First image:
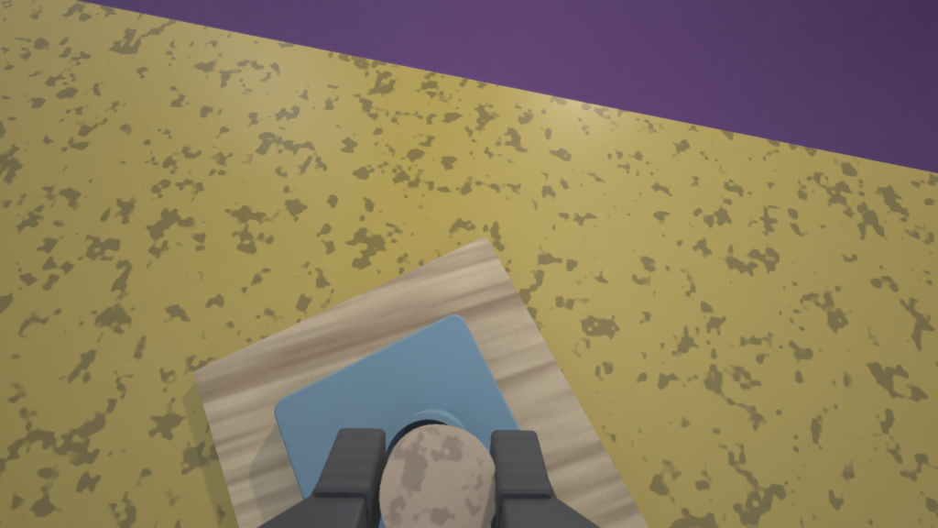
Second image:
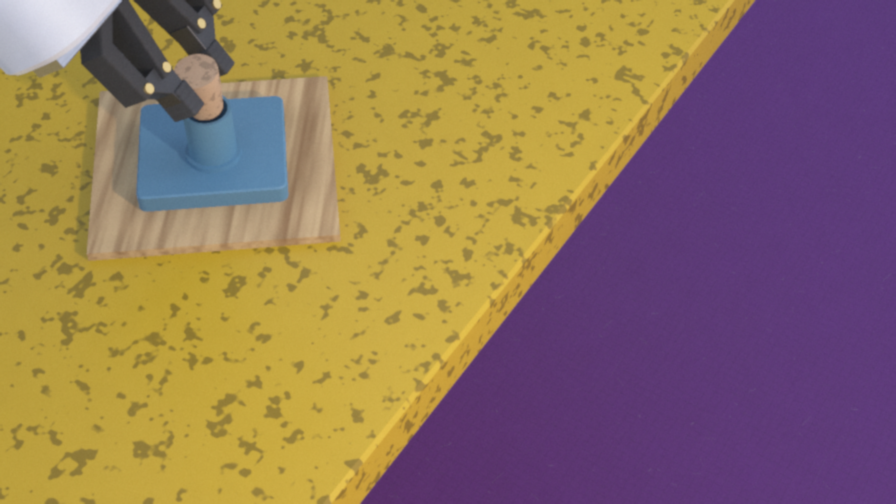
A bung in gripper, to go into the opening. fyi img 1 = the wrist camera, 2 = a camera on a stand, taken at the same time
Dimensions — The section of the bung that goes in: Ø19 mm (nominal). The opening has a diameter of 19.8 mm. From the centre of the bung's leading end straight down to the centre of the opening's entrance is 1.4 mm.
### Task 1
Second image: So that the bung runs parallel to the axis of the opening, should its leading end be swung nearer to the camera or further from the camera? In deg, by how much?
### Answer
8° nearer
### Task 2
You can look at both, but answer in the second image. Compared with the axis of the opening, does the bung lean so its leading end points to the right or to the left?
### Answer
Right
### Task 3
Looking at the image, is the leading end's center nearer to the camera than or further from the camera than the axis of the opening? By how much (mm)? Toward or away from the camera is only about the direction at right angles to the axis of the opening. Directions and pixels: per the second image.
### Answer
0.1 mm nearer
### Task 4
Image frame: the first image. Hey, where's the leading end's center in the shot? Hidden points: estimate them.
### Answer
(426, 466)
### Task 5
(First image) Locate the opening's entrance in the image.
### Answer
(426, 465)
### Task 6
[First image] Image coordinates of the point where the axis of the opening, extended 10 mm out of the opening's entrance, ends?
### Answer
(423, 473)
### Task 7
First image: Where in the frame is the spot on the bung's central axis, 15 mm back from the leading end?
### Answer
(433, 478)
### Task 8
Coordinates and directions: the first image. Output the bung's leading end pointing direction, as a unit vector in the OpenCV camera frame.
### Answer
[-0.19, 0.32, 0.93]
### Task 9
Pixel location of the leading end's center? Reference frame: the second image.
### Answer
(205, 106)
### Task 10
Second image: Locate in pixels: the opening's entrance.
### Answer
(206, 108)
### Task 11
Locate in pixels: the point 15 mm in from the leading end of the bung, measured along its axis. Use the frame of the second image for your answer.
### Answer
(199, 86)
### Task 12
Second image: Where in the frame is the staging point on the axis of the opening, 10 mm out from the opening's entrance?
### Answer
(203, 92)
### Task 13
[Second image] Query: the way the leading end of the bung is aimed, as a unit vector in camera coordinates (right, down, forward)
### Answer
[0.03, 0.54, 0.84]
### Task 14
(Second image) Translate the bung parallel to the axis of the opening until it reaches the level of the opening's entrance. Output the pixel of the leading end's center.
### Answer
(206, 108)
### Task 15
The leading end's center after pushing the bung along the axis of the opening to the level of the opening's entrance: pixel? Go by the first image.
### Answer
(426, 465)
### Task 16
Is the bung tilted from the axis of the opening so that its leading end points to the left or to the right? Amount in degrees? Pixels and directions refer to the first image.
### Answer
9° left
